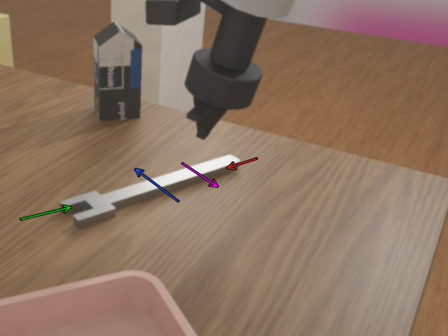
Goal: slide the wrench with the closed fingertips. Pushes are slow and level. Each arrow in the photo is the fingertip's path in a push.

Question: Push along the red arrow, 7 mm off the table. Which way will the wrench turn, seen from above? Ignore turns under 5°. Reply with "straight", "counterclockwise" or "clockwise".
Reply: straight
